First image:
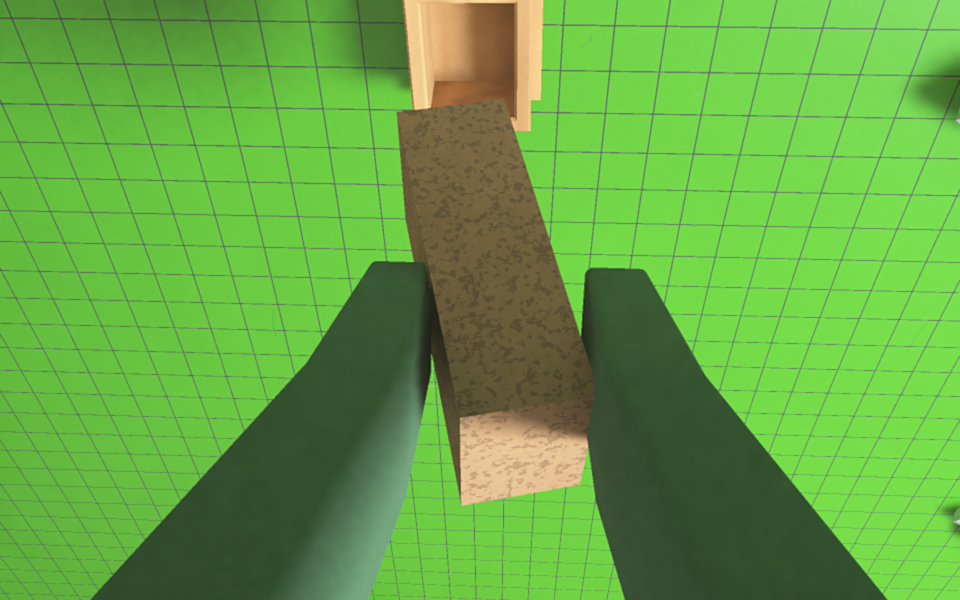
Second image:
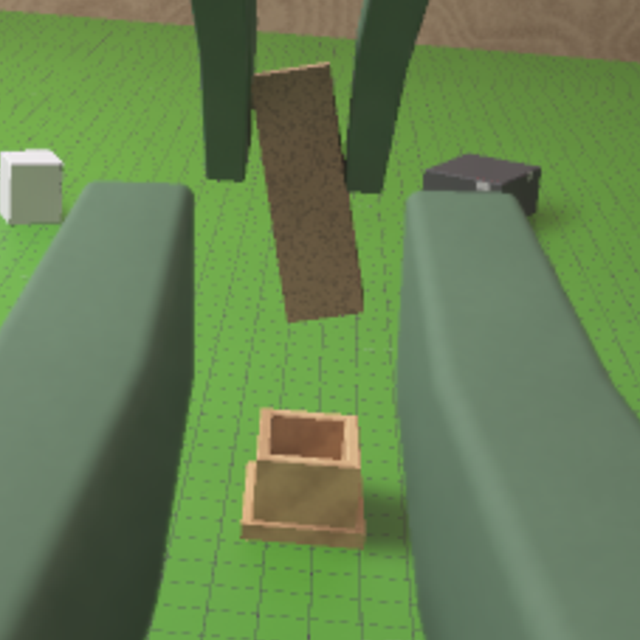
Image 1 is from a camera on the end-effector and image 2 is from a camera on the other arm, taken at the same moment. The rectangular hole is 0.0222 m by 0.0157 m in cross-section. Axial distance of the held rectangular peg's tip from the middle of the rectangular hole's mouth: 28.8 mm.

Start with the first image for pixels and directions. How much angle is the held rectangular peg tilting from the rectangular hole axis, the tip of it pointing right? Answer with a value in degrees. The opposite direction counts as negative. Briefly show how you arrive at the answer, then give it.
Tip at (451, 162)
30 mm back along its center line: (491, 320)
If it were straight, that would be at (436, 303)
The difference has a component of 57.1 px right
At about 7.75 px/mm, that's 57.1 / 7.75 = 7.4 mm
Its rear end leans asin(7.4 / 30) = 14° that way, so its tip points left
=> -14
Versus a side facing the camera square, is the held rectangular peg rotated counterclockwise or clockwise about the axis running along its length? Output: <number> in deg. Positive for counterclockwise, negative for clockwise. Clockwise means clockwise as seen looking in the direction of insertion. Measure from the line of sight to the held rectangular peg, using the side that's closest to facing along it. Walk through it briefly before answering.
Across its tip, its midline runs from (401, 168) to (502, 155)
Square to the camera, that would run from (402, 174) to (501, 149)
So it's rolled about 9° clockwise
=> -9
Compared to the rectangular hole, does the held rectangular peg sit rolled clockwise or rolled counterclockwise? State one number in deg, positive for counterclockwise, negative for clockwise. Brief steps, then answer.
Across its tip, its midline runs from (401, 168) to (502, 155)
Matched to the rectangular hole, that would run from (401, 169) to (502, 154)
So it's rolled about 2° clockwise
=> -2
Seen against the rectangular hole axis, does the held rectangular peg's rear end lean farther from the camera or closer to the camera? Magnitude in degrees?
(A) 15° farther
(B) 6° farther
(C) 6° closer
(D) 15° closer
B
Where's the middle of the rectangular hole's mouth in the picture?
(469, 64)
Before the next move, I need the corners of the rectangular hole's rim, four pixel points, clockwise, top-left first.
(419, 4), (514, 4), (514, 119), (428, 118)
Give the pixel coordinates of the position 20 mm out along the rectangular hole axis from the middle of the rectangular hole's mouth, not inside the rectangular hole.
(463, 130)
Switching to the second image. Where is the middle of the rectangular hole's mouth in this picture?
(309, 435)
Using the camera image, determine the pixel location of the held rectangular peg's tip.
(326, 308)
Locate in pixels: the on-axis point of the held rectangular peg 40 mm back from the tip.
(298, 117)
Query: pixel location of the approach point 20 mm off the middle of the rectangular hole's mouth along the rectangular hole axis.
(317, 347)
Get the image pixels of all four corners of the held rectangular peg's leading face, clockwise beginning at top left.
(292, 304), (364, 294), (363, 312), (287, 323)
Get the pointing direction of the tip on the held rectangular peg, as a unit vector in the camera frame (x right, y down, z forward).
[0.15, 0.98, 0.13]
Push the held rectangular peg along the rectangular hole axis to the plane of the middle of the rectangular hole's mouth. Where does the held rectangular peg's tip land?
(314, 436)
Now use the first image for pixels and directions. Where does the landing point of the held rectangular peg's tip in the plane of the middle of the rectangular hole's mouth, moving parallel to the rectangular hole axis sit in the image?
(462, 63)
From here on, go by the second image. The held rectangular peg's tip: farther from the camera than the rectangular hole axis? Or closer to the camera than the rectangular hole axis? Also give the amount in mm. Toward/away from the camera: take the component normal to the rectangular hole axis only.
Closer, 0.2 mm
